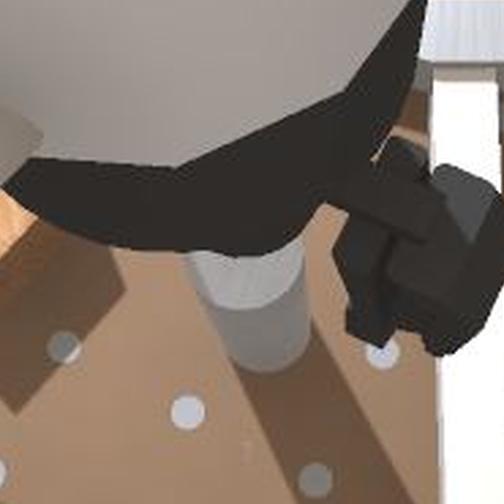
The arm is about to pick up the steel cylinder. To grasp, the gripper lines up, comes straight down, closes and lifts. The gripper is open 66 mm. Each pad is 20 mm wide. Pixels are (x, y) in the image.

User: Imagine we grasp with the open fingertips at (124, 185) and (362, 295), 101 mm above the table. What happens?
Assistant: The fingers miss it, and close on air.
